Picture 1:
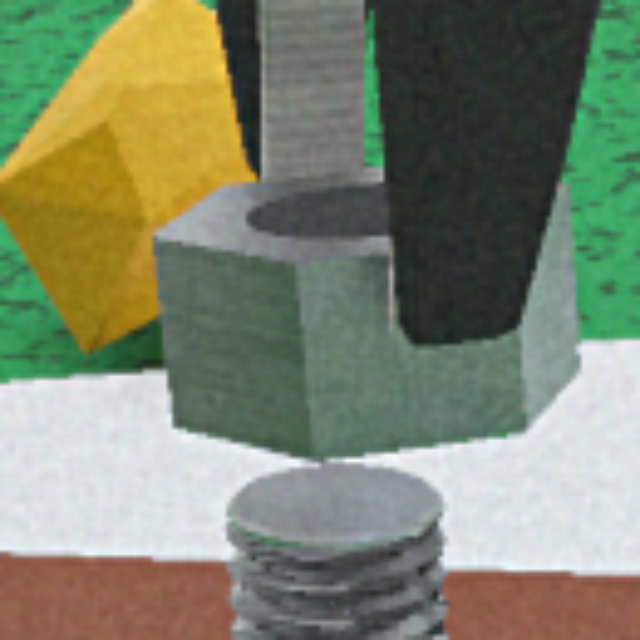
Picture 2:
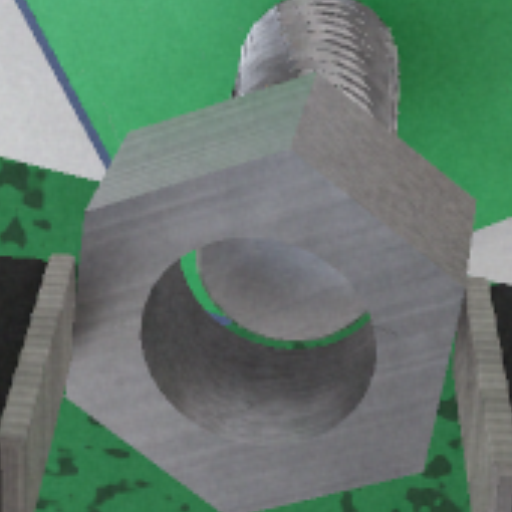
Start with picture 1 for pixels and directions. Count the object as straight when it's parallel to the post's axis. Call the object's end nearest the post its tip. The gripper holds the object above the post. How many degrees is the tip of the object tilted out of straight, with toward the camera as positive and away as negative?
+4°
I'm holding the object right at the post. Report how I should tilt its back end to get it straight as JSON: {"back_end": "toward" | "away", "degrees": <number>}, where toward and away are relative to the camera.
{"back_end": "toward", "degrees": 4}
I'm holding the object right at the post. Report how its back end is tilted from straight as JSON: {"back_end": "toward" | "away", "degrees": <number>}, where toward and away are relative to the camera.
{"back_end": "away", "degrees": 4}
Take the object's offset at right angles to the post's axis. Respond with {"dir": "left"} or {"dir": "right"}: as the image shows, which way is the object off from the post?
{"dir": "right"}
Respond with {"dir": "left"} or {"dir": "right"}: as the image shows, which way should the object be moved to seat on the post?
{"dir": "left"}
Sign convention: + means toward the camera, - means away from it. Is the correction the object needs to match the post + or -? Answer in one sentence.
The correction is +.
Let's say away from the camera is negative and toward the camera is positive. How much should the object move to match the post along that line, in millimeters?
+1.6 mm
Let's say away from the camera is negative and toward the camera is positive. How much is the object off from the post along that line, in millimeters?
-1.6 mm
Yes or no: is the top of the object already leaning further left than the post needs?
yes
